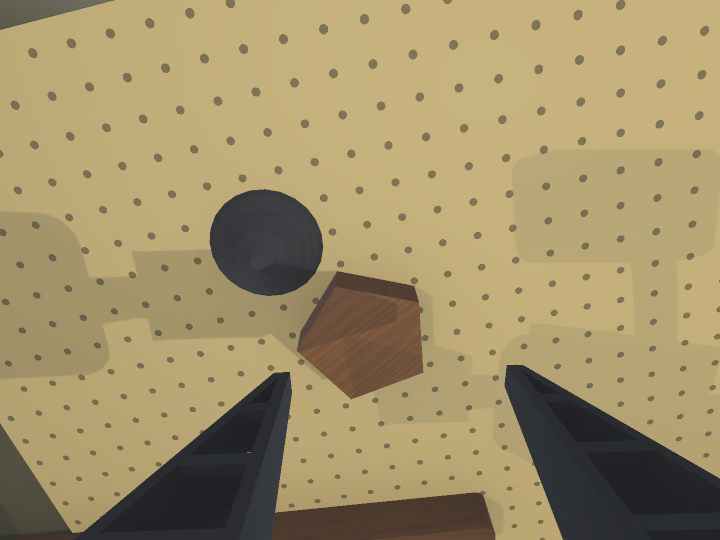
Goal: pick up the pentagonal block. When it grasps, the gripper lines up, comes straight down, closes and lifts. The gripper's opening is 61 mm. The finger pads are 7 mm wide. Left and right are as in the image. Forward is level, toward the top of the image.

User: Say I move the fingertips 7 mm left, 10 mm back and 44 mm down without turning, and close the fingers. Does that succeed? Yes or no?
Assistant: Yes
